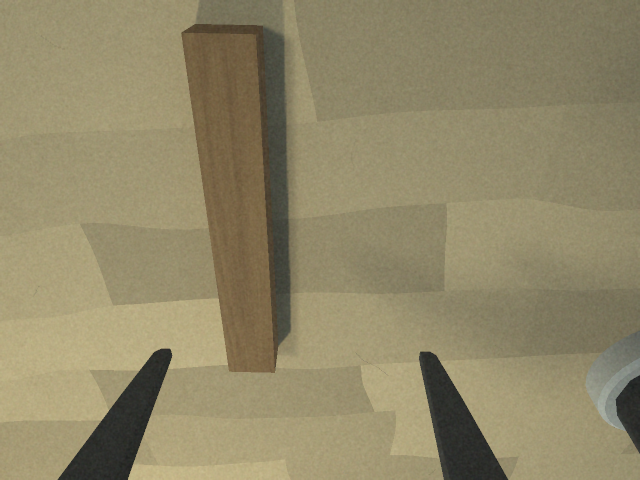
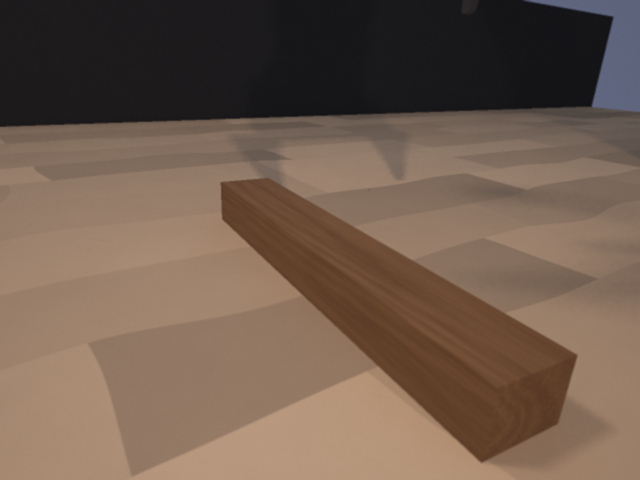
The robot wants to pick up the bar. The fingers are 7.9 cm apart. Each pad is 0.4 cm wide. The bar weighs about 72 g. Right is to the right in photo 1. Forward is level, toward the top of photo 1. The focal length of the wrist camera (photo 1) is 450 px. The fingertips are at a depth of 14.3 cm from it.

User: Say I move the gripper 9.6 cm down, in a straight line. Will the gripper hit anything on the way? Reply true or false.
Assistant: true

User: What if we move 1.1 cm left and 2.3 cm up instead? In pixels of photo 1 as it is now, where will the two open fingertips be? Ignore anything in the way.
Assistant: (108, 415) and (393, 419)

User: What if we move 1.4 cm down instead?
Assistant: (183, 322) and (412, 324)

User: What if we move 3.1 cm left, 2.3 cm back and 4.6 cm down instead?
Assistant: (142, 307) and (323, 309)

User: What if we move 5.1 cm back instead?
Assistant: (196, 445) and (402, 448)

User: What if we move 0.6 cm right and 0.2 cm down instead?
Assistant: (193, 347) and (438, 350)

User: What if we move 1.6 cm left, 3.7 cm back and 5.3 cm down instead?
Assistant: (185, 320) and (355, 321)

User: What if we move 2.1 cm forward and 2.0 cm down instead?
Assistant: (177, 261) and (417, 263)

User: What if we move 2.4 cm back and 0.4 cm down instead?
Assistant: (187, 390) and (409, 393)
